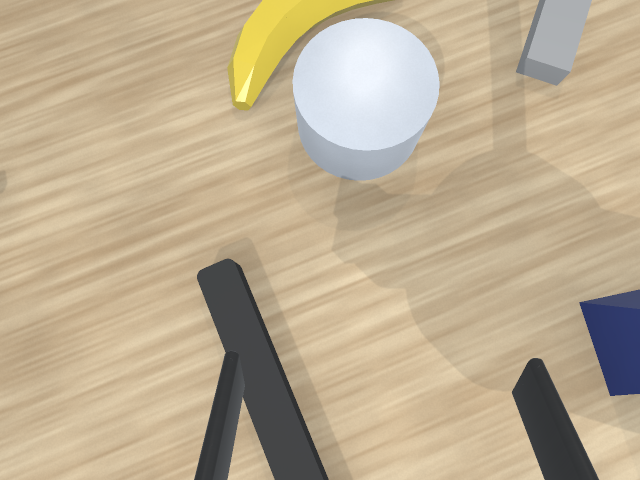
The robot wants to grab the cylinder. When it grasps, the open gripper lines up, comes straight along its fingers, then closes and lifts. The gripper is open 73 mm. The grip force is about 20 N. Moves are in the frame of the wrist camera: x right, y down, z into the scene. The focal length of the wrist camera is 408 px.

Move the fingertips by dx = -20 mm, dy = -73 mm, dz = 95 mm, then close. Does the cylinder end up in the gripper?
No

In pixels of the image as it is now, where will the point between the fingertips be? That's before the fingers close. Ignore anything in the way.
[311, 164]
